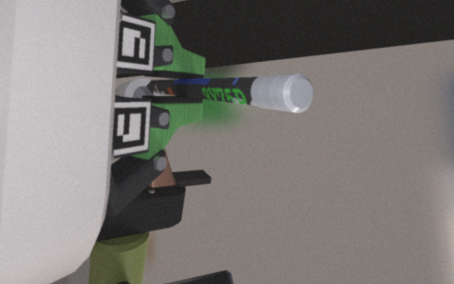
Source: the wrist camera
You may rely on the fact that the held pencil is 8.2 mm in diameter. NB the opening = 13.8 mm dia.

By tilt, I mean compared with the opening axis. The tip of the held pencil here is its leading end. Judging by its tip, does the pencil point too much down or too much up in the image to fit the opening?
up
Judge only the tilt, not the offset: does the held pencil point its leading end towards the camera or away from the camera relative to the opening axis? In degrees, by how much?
away, 4°
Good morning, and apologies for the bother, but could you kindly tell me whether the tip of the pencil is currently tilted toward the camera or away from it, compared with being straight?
Away
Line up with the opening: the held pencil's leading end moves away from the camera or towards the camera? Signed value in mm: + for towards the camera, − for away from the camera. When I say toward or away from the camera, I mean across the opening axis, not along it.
-0.6
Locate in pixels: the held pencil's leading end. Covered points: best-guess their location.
[146, 86]
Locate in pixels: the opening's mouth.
[143, 96]
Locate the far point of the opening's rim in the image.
[153, 94]
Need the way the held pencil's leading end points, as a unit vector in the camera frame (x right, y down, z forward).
[-0.50, 0.00, 0.87]
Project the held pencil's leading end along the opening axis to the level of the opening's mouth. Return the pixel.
[141, 87]
